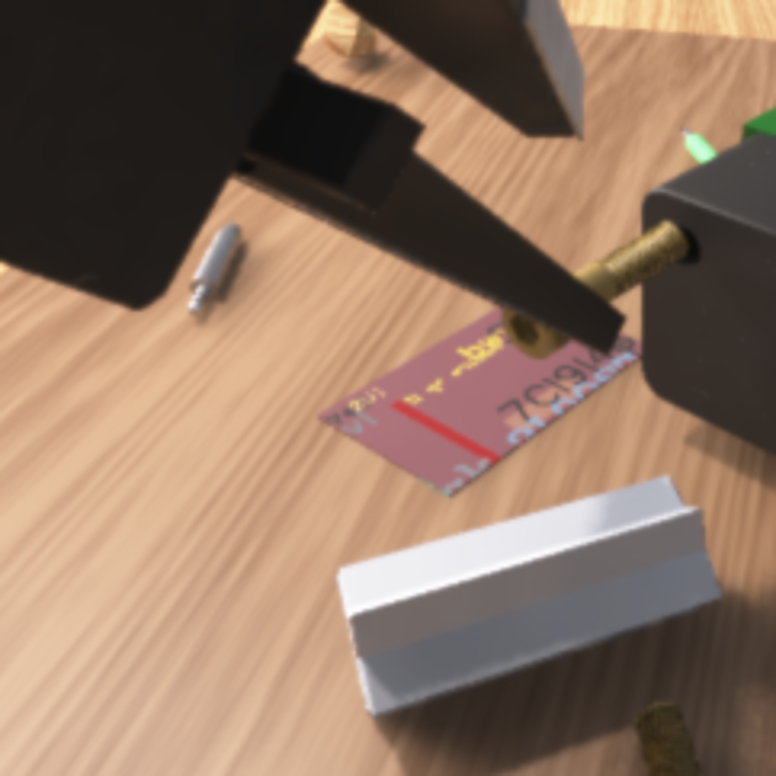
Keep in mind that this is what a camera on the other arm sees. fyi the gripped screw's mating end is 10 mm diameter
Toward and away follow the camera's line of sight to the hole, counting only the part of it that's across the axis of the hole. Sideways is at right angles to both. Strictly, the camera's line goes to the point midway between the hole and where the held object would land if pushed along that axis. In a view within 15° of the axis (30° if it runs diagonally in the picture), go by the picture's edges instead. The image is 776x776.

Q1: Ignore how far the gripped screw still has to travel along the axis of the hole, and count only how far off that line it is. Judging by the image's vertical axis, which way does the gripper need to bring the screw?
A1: Down
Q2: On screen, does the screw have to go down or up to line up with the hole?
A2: Down
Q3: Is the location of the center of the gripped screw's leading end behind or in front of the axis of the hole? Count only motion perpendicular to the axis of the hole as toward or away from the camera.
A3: in front
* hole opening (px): (683, 246)
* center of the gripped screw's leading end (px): (672, 240)
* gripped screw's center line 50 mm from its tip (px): (524, 328)
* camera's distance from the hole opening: 27.3 cm
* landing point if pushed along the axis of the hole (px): (684, 233)
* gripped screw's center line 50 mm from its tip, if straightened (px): (524, 328)
